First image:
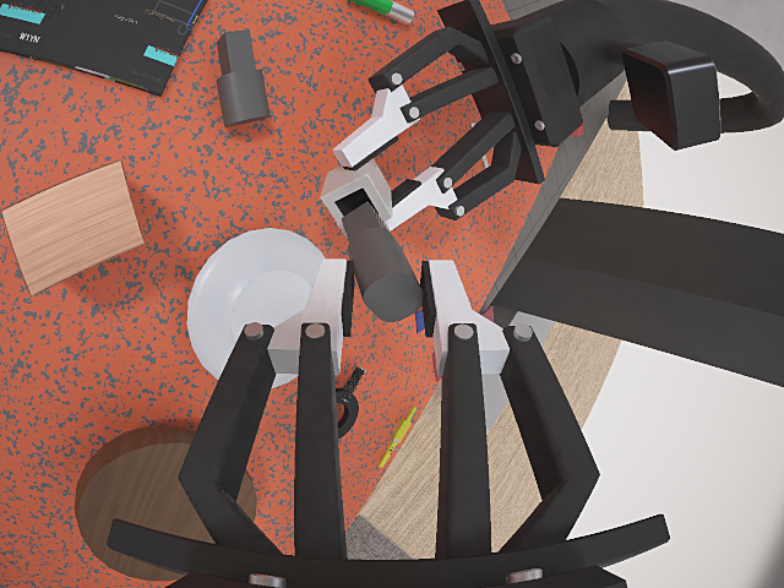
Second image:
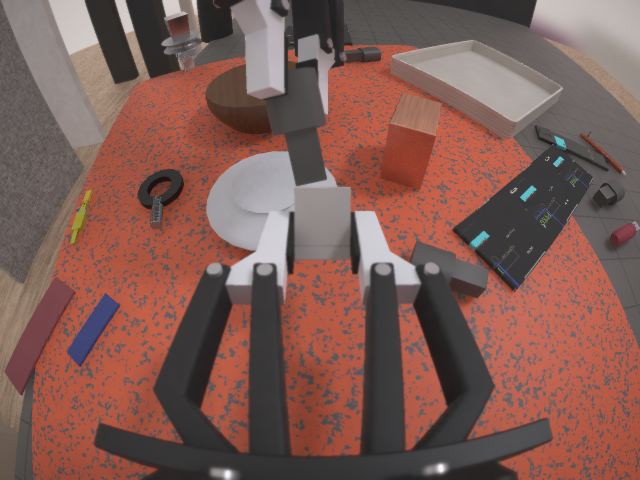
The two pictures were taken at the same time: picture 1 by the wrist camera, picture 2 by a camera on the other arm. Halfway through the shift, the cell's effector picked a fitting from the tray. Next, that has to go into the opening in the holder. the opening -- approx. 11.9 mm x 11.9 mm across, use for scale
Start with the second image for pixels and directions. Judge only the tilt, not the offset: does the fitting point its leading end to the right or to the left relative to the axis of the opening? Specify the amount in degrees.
right, 11.7 degrees

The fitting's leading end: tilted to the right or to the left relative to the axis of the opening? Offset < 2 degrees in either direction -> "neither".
right

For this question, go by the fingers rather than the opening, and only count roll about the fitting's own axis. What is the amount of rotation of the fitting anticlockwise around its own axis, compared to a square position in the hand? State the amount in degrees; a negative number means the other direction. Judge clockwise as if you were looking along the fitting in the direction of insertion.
29.9

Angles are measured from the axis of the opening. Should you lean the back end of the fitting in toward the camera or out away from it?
away

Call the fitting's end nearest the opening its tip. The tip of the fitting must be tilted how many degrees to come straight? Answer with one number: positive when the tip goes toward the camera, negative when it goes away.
+10.8°

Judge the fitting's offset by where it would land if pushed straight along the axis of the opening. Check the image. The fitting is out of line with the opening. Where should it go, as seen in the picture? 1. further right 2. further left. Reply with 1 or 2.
1
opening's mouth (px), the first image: (356,207)
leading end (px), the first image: (362,219)
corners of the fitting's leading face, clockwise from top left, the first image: (341,217), (367,201), (382,221), (357,236)
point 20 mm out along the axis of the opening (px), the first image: (353,236)
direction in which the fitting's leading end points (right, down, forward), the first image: [-0.27, -0.69, 0.67]
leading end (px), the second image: (310,181)
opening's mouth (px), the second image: (321,187)
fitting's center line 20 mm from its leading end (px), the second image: (299,128)
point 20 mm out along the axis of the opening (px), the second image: (321,134)
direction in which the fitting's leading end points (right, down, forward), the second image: [0.20, 0.92, 0.33]
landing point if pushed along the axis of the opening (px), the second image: (310,187)
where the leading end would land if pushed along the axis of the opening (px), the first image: (362,216)
